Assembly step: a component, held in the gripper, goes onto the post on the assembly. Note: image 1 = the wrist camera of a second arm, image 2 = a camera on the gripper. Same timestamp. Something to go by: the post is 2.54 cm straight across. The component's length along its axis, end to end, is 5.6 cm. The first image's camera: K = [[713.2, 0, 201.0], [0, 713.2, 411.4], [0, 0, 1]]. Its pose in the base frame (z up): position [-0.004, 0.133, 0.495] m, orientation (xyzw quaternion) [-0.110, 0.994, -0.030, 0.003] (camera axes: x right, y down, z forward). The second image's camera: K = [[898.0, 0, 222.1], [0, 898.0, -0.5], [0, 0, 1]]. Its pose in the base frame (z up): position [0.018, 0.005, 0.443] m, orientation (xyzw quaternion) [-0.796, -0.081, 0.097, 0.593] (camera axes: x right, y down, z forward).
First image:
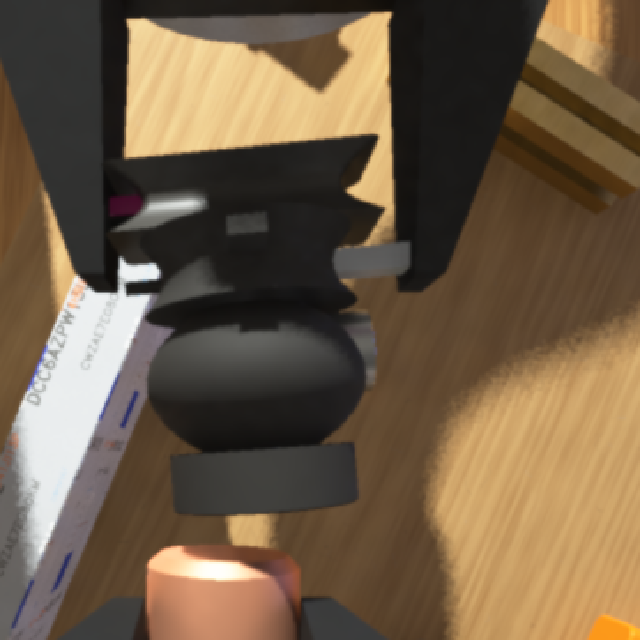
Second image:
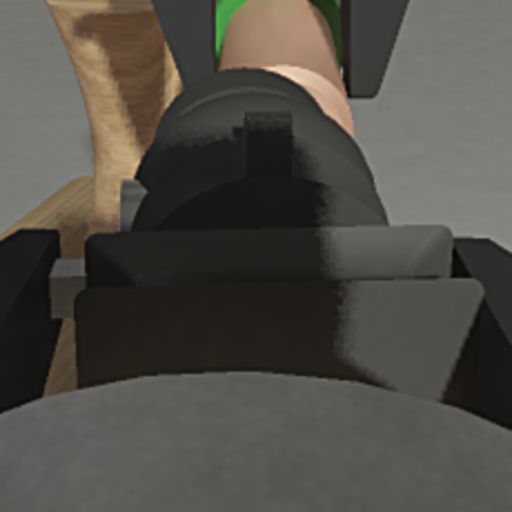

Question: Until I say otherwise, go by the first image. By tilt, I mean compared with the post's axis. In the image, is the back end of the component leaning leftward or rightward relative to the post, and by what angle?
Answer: Leftward, 5°
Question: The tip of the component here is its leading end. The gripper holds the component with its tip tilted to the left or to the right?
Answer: The tip is tilted to the right.
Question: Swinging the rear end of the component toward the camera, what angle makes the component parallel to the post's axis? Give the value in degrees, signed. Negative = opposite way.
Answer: -1
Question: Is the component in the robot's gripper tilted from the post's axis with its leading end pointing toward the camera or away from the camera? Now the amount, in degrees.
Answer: away, 1°
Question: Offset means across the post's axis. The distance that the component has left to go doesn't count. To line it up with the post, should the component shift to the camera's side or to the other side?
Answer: the other side
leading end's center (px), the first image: (265, 505)
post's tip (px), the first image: (223, 553)
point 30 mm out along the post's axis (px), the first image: (225, 374)
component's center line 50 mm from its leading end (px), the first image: (242, 209)
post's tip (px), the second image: (282, 136)
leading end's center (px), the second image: (243, 152)
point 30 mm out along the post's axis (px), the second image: (287, 223)
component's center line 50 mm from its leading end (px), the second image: (273, 336)
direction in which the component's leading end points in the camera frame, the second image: [-0.05, -0.26, 0.96]
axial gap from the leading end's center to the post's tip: 8 mm
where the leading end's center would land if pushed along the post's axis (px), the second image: (244, 131)
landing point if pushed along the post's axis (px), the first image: (265, 554)
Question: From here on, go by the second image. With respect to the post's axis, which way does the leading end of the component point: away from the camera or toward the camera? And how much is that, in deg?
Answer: away, 1°
